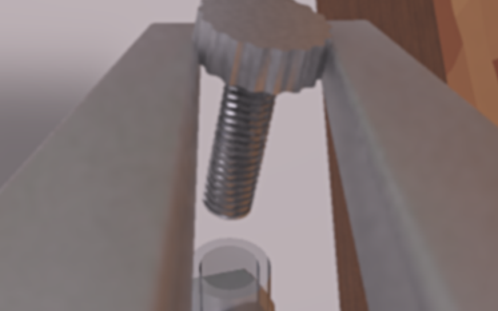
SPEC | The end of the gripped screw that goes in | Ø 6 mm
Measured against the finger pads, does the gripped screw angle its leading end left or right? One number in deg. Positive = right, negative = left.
-10

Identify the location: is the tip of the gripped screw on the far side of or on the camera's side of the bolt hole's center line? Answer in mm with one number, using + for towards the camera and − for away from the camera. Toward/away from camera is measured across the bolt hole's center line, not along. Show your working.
Leading end at (226, 204), bolt hole at (229, 266)
Gap along the axis ≈ 4.9 mm
Pushed straight in, it lands at (227, 238)
Its miss has a component of 28.0 px away from the camera
Scale that way ≈ 6.26 px/mm
Offset = 28.0 / 6.26 = 4.5 mm
Answer: -4.5
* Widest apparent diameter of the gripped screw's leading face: 50 px
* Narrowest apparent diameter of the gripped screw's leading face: 32 px
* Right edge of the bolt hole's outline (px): (259, 266)
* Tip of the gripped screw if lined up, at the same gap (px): (228, 230)
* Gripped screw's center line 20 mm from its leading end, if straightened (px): (224, 48)
